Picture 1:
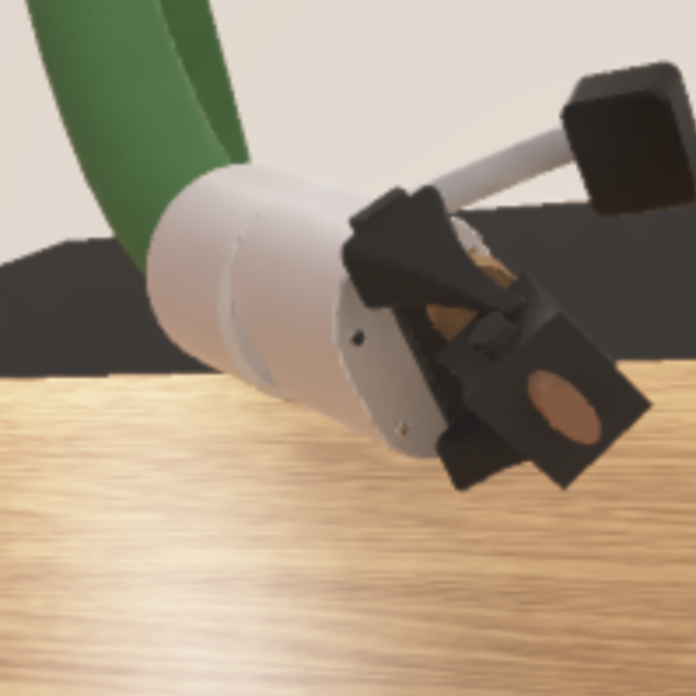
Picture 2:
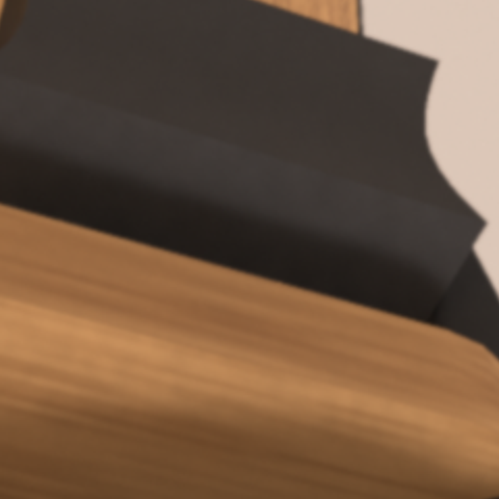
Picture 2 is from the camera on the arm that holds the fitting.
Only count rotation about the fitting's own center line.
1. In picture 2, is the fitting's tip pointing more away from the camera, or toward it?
Away

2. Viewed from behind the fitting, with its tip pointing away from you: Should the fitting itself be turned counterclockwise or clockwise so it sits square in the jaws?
Counterclockwise

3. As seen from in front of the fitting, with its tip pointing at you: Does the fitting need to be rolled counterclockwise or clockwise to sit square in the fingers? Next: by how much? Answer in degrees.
20° clockwise
